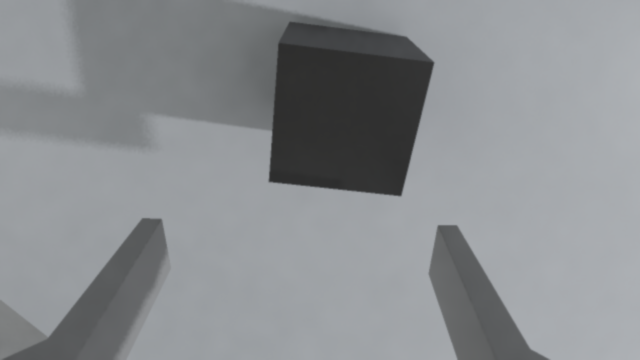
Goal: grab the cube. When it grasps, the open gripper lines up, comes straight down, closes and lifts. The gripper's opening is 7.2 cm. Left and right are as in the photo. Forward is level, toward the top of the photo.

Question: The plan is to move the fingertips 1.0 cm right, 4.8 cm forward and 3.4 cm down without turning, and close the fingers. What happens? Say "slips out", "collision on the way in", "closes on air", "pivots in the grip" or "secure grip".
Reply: secure grip

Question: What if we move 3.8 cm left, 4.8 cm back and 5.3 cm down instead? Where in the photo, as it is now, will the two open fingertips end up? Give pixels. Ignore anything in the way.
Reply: [140, 258] and [304, 262]

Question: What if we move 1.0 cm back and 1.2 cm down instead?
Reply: [185, 247] and [419, 253]

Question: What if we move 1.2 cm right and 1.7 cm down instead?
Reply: [223, 210] and [457, 215]

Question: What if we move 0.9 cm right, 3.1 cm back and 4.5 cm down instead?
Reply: [240, 239] and [419, 243]

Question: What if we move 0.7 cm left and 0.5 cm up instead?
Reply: [131, 256] and [408, 262]

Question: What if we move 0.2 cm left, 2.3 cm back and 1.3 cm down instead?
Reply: [187, 277] and [409, 282]

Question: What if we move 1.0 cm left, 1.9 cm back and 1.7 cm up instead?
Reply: [120, 345] and [401, 351]
